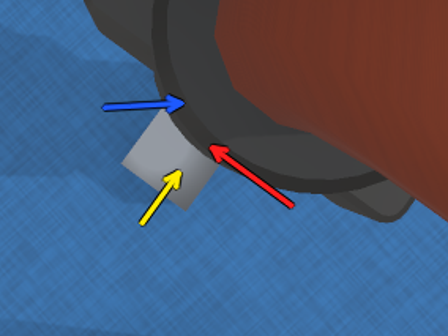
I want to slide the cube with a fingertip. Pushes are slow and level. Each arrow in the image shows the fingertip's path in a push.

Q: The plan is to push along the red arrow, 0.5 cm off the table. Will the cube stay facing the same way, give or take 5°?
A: No.
